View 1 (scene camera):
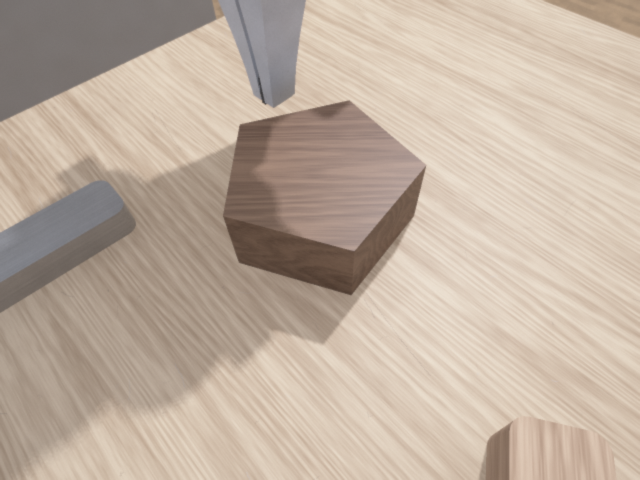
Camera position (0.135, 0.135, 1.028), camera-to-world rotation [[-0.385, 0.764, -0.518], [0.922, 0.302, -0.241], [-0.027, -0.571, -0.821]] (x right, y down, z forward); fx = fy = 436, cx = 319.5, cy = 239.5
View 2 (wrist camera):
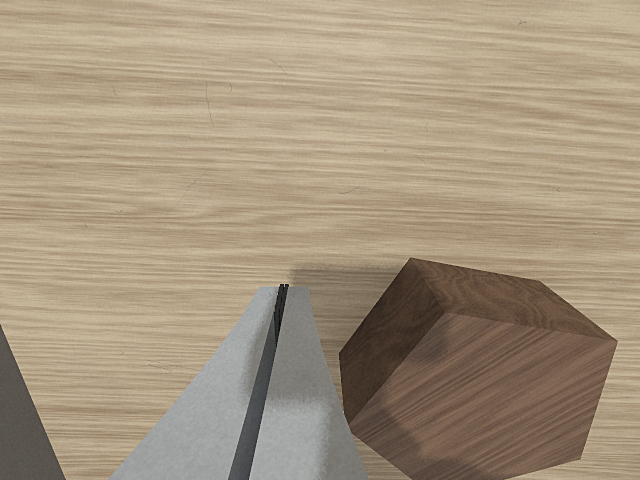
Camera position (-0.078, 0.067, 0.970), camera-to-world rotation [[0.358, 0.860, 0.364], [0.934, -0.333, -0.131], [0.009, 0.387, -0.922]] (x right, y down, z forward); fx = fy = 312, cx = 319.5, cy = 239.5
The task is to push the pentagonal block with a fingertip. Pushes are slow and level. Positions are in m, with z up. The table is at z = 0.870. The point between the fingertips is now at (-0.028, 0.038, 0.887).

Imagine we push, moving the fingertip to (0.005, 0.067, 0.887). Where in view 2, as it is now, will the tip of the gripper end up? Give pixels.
(403, 353)

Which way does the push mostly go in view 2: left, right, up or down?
right

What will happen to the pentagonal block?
It slides along with almost no turn.

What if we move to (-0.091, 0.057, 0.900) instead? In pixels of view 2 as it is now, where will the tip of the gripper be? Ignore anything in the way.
(243, 58)
